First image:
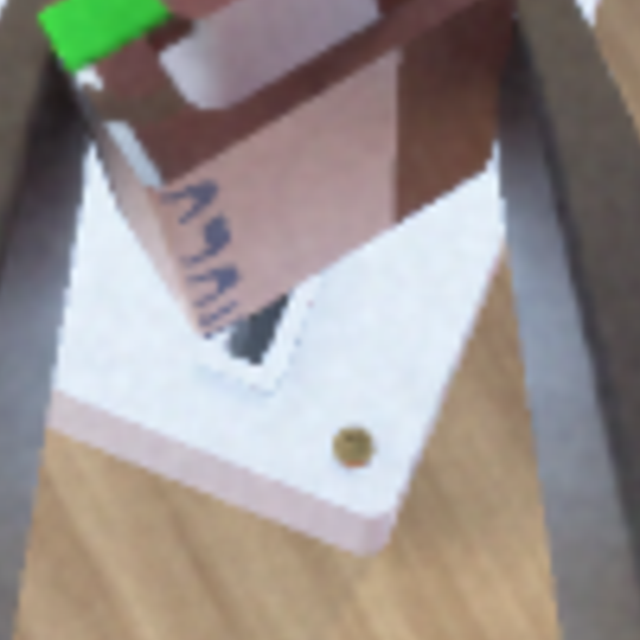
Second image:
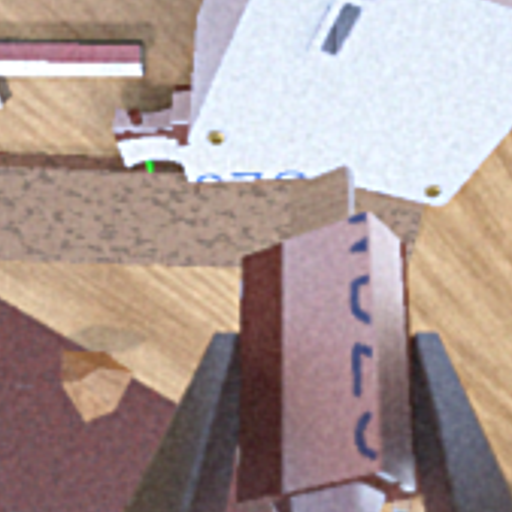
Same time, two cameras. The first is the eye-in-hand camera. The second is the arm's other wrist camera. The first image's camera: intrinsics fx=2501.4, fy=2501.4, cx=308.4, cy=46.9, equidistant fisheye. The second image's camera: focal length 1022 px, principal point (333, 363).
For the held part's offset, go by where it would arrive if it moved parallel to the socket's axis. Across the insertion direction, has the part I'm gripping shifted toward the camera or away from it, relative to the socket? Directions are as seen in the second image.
It has shifted toward the camera.

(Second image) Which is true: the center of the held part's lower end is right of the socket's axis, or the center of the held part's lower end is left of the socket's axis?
left

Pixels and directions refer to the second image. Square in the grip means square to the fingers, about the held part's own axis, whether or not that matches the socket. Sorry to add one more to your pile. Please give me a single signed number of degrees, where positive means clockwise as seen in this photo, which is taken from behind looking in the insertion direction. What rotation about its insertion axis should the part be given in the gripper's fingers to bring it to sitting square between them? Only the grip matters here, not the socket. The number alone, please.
32

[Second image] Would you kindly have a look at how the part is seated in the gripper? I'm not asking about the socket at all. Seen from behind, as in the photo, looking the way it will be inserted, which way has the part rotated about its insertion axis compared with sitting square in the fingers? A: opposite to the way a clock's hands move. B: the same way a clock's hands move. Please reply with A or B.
A

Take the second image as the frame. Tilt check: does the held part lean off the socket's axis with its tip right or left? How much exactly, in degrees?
left, 1°

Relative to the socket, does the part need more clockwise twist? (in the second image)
No.
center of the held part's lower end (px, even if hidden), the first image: (308, 229)
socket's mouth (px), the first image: (270, 292)
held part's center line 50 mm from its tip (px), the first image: (288, 32)
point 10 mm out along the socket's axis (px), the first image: (267, 269)
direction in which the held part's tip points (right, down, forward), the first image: [0.02, 0.31, 0.95]
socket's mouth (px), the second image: (340, 31)
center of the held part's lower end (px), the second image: (320, 177)
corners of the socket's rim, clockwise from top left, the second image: (345, 3), (364, 9), (336, 57), (318, 52)
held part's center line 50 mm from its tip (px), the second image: (326, 446)
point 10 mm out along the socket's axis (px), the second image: (340, 71)
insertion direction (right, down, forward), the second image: [-0.01, -0.90, 0.44]
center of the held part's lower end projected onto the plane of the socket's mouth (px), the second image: (320, 21)
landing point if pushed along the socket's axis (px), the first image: (310, 318)

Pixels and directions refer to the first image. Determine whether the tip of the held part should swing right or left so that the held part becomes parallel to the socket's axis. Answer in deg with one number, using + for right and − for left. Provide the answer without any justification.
-1
